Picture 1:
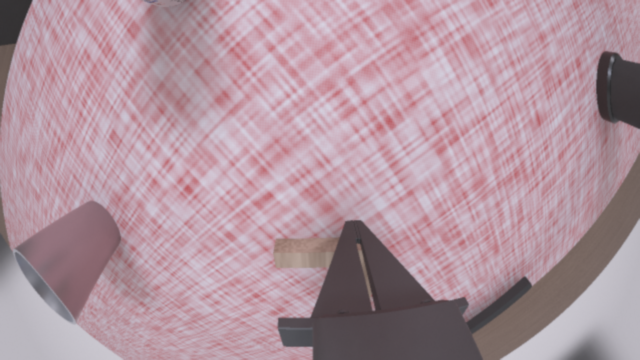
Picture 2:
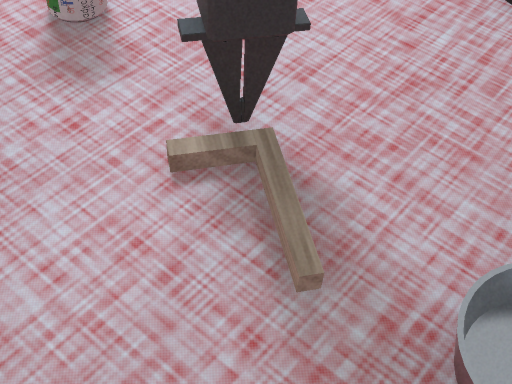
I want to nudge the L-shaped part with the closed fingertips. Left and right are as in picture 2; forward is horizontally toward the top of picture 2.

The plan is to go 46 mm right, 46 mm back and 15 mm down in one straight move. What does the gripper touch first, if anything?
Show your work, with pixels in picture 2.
Path of the gripper's tip: (240, 121) to (302, 180)
Height above the table: 9 mm to -6 mm
After 21 mm, a finger hits the L-shaped part at (263, 128).
Answer: The L-shaped part
